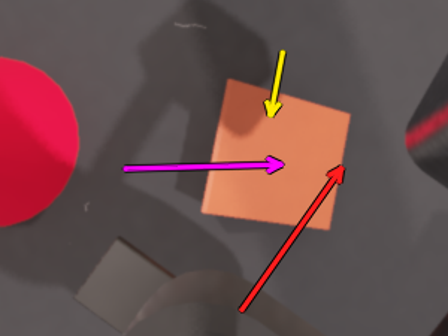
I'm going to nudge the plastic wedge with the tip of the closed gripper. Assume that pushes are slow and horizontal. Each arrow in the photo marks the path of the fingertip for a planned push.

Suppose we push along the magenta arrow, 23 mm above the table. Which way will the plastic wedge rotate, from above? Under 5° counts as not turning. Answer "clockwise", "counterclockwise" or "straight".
counterclockwise
